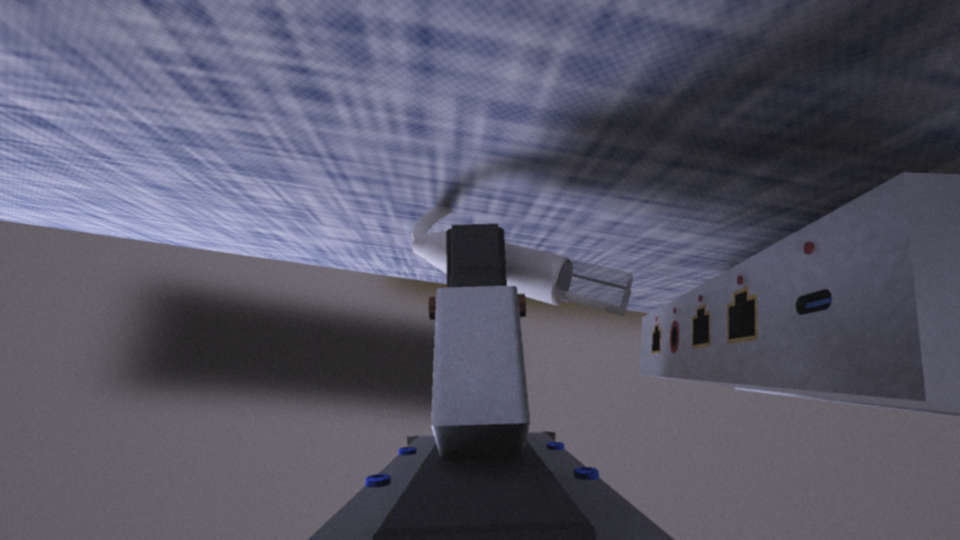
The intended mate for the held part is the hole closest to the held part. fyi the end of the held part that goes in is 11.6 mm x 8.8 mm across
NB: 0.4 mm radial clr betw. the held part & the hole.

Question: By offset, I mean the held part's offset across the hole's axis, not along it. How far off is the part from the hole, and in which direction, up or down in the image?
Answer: 2.3 mm up
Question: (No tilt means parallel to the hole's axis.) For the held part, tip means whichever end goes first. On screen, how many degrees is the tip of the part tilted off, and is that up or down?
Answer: 10°, down
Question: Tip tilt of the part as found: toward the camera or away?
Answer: As found, the tip is tilted 16° toward the camera.
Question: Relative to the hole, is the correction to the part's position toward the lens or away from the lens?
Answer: Toward the lens
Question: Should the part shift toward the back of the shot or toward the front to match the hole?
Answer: Toward the front
